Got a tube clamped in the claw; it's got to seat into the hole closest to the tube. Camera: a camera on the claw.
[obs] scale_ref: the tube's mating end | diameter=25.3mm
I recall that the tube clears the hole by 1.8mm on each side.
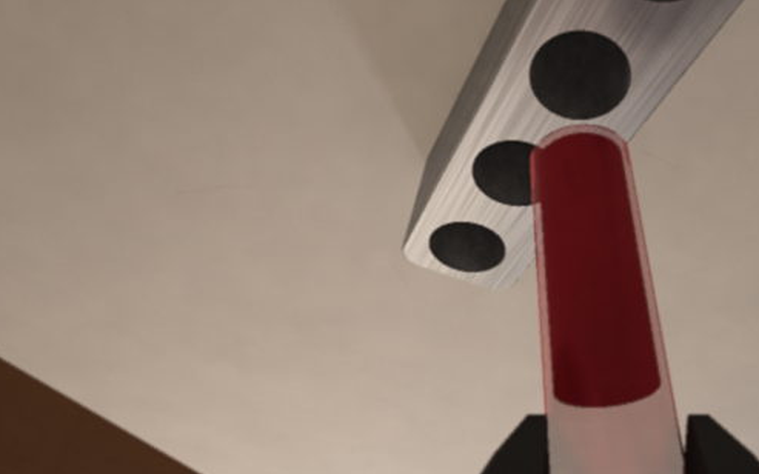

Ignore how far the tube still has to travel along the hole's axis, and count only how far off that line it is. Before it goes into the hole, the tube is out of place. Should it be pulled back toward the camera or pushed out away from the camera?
Pulled back
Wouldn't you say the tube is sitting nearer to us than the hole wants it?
No
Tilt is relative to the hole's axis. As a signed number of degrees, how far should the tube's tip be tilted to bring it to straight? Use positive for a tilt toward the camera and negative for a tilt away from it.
-8°
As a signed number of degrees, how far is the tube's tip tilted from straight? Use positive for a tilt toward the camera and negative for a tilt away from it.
+8°
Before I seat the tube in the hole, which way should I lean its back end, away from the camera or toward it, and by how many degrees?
Toward the camera, by 8 degrees.
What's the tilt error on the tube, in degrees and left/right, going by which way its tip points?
6° left
